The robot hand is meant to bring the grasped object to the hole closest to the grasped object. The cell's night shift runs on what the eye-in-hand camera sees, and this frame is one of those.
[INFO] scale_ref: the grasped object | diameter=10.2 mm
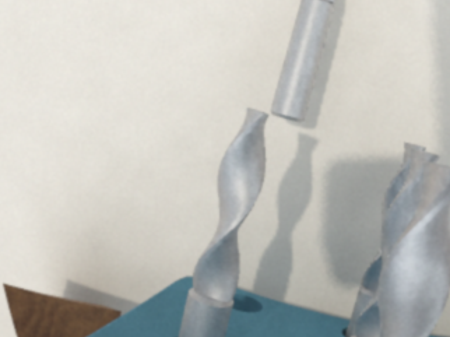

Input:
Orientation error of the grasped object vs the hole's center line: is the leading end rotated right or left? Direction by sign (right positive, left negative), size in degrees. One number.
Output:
0

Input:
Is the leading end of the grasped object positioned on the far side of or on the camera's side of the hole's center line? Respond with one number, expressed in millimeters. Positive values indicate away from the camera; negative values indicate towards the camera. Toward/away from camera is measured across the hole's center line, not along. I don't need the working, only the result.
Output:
-2.1

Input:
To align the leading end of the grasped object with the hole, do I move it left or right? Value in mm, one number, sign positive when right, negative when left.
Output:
0.4

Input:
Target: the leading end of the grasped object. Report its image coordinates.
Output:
[286, 119]

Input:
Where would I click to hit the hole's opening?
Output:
[241, 302]

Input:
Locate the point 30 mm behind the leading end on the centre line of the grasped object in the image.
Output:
[313, 19]

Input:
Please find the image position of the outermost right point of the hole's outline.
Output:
[262, 307]

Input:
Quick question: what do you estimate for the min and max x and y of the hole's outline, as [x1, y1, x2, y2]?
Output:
[219, 293, 262, 312]

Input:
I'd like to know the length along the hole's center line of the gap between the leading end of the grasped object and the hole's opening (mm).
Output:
58.9 mm

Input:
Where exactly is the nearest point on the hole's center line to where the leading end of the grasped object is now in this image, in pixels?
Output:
[288, 119]

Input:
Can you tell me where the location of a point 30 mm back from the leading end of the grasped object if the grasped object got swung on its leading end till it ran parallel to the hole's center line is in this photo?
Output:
[312, 18]

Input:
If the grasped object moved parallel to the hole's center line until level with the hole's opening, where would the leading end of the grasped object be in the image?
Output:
[239, 304]

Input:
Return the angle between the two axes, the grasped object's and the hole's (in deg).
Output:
2°
